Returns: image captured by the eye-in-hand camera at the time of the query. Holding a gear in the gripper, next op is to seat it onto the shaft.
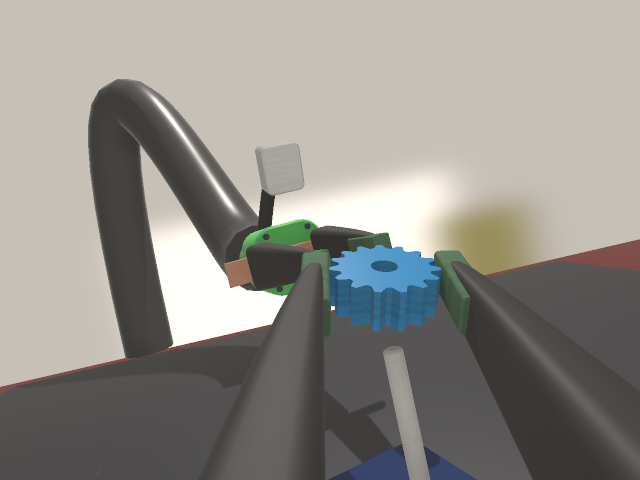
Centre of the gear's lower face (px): (382, 301)
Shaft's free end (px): (392, 348)
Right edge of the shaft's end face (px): (399, 347)
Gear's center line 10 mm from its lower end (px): (383, 277)
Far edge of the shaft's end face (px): (391, 346)
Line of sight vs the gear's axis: 61°
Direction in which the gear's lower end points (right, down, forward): [0.01, 0.93, 0.36]
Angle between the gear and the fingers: 90°
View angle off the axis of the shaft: 72°
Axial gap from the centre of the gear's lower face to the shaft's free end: 18 mm
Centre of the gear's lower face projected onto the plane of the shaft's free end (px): (392, 349)

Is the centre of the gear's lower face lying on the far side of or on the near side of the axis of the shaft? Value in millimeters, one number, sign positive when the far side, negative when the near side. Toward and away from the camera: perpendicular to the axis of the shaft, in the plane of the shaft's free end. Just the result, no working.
-2

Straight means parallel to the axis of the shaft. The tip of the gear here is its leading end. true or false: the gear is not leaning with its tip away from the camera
false

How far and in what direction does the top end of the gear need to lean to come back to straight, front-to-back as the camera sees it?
18° away from the camera

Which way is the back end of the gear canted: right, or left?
It's canted right.

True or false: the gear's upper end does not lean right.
false
